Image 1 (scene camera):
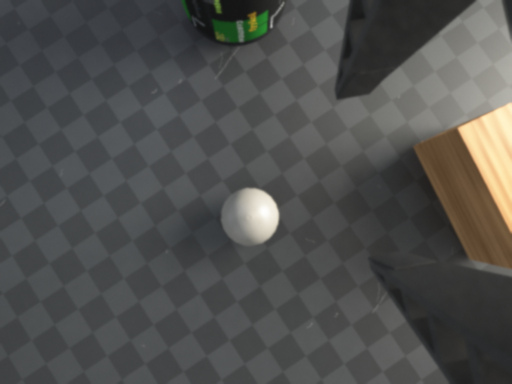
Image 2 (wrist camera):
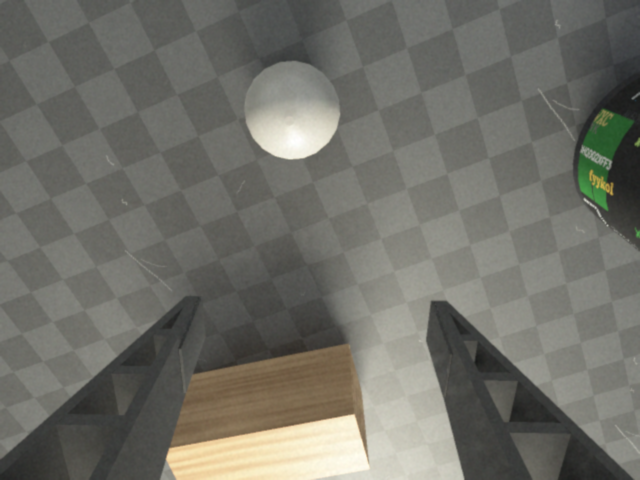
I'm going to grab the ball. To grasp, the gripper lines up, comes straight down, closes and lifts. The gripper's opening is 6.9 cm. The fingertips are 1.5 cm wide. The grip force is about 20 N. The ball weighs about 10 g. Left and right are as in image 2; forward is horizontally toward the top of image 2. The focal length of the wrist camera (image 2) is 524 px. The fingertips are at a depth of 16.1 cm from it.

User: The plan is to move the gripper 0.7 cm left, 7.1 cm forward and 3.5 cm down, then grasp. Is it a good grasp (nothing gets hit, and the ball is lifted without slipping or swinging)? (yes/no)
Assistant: no
